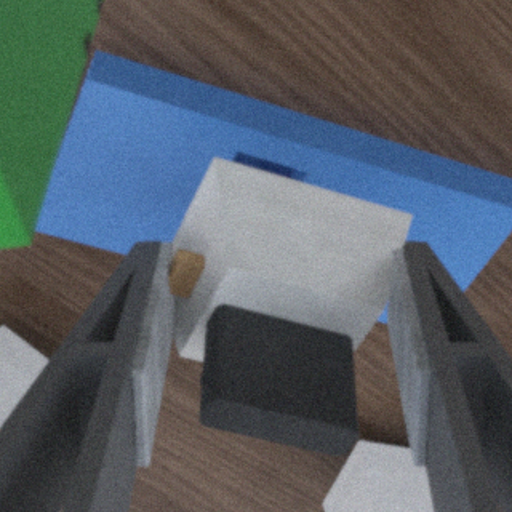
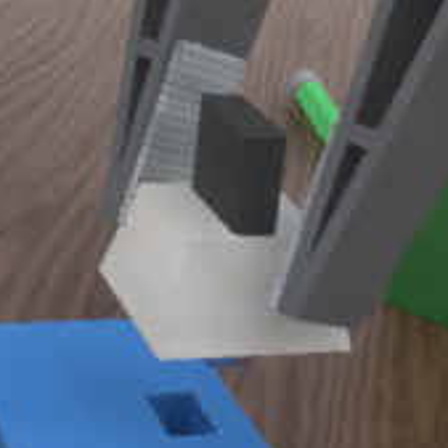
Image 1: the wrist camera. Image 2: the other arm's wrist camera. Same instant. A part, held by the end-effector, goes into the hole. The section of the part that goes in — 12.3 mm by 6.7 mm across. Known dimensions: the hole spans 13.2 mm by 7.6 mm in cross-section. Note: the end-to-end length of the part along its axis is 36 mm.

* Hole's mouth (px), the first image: [264, 178]
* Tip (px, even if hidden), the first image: [280, 213]
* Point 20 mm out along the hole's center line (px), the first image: [262, 271]
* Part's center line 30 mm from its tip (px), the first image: [279, 382]
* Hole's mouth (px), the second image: [181, 413]
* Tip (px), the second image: [215, 350]
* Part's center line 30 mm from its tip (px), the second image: [238, 159]
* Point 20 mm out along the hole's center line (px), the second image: [194, 292]
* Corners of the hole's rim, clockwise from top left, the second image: [145, 394], [192, 392], [219, 432], [170, 435]
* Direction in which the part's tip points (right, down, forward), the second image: [-0.12, 0.91, 0.41]
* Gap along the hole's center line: 10.9 mm
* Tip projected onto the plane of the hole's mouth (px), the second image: [208, 415]
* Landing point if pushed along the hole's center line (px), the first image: [280, 165]
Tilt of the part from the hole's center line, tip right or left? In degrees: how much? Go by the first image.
0°
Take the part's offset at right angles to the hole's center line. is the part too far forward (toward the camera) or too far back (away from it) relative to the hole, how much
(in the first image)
too far forward, 3.0 mm
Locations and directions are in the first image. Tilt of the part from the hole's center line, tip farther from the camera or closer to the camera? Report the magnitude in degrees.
0°
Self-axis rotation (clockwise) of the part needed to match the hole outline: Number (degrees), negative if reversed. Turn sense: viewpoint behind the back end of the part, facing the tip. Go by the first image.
0
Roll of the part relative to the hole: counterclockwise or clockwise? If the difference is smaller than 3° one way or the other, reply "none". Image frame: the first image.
none
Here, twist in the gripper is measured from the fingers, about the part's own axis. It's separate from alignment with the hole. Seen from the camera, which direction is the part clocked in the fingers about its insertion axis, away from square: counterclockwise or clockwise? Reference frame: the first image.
clockwise
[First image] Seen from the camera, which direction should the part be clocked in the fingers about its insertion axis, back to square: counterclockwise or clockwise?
counterclockwise
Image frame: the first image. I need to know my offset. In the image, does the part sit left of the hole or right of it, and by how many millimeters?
Right of it, 2.6 mm
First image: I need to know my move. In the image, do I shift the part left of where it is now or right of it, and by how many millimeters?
Left of it, 2.6 mm
